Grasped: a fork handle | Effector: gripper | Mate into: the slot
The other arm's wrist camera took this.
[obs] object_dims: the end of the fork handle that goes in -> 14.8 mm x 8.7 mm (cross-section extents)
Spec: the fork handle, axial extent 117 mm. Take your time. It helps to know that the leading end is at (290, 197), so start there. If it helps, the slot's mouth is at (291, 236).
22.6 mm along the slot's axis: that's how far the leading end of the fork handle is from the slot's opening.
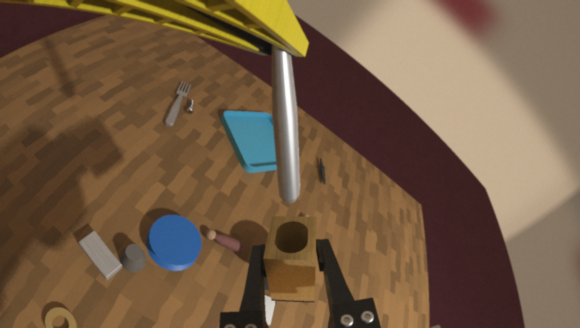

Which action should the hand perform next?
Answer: It's lined up and straight, so push it straight in.
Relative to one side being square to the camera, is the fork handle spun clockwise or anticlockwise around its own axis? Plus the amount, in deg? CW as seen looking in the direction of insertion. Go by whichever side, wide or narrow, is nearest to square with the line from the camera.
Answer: 7 deg clockwise
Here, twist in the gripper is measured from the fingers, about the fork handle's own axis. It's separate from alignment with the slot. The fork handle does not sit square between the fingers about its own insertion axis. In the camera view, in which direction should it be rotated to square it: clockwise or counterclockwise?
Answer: Clockwise
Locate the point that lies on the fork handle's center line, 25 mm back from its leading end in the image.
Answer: (287, 146)
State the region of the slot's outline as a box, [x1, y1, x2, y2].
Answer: [274, 221, 308, 253]
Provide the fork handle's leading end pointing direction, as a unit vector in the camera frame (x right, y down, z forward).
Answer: [0.05, 0.85, 0.52]
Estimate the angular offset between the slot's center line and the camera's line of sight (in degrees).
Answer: 44
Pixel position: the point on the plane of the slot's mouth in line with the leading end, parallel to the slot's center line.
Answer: (292, 233)
